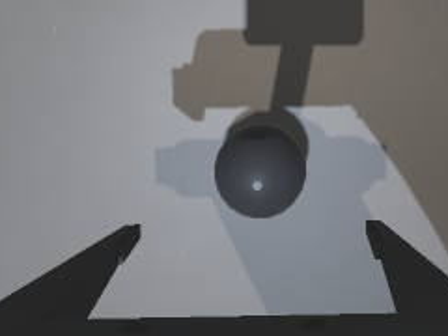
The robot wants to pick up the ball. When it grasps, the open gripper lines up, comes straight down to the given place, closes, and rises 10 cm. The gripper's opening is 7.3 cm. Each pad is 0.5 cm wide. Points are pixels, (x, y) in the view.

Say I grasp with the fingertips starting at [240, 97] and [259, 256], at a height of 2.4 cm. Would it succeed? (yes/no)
yes
